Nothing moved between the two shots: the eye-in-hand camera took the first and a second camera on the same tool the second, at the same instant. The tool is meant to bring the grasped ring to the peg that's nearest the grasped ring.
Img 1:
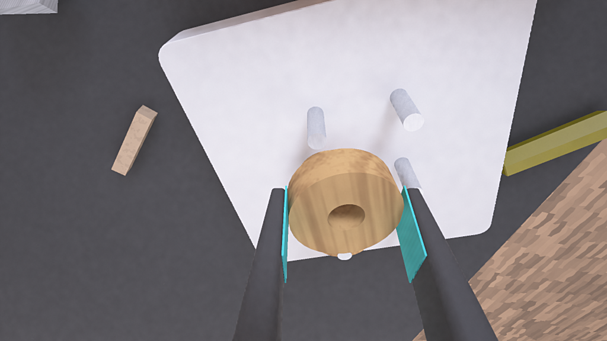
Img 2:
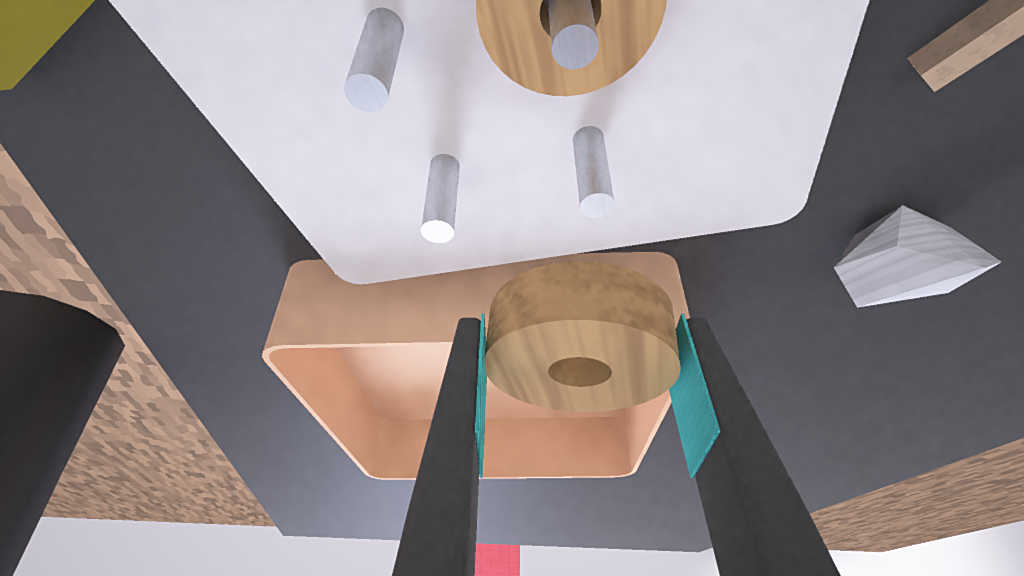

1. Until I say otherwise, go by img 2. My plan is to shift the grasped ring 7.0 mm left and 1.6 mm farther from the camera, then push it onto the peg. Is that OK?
Not yet. That move goes the wrong way. Tilt the grasped ring's back end 4° right, pivoting on its leading end. Move the grasped ring 7.0 mm right and 1.6 mm farther from the camera. Then guide it straight on.
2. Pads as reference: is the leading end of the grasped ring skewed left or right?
Right
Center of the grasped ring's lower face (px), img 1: [339, 191]
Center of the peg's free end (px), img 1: [317, 141]
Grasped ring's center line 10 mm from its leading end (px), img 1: [344, 210]
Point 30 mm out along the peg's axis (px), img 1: [319, 183]
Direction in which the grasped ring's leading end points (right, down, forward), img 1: [-0.08, -0.61, 0.79]
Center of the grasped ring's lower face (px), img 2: [579, 317]
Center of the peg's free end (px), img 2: [597, 206]
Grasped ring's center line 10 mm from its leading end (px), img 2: [579, 358]
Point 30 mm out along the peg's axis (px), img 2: [610, 302]
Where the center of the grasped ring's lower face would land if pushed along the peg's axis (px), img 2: [569, 205]
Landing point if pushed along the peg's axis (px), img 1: [332, 142]
